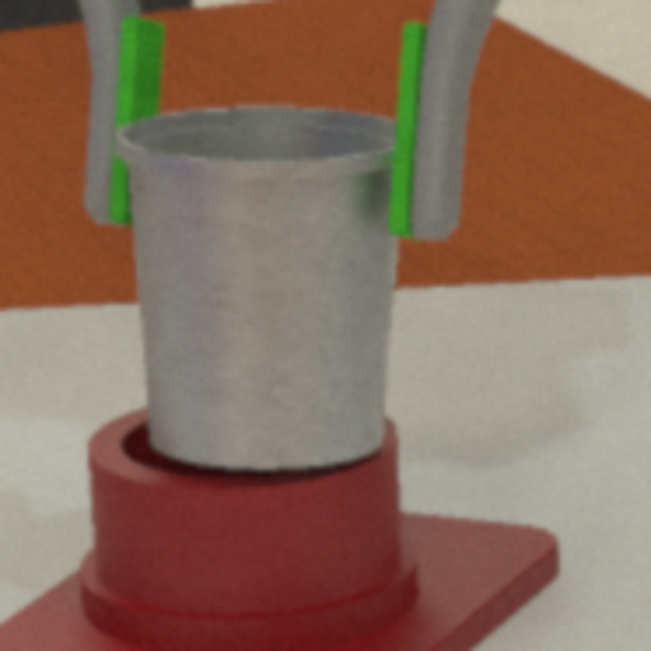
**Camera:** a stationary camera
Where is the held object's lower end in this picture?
(266, 439)

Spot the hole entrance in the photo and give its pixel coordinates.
(242, 438)

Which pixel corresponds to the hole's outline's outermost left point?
(120, 444)

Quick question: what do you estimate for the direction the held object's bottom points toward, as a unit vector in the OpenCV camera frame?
[0.00, 0.92, 0.39]

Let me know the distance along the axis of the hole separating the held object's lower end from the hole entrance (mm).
1.5 mm

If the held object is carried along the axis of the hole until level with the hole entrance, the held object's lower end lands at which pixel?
(267, 451)

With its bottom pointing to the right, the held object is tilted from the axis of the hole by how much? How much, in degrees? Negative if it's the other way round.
-3

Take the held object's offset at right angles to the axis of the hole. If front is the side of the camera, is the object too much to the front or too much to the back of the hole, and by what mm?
Too much to the front, 5.4 mm.

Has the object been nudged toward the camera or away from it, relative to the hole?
Toward it

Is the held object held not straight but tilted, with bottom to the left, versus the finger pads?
Yes

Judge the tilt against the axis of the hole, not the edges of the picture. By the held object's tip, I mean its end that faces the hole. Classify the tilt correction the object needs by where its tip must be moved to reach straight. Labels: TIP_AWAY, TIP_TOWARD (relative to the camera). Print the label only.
TIP_AWAY

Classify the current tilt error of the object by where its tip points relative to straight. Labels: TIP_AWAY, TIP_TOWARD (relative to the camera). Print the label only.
TIP_TOWARD

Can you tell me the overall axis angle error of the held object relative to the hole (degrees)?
5 degrees
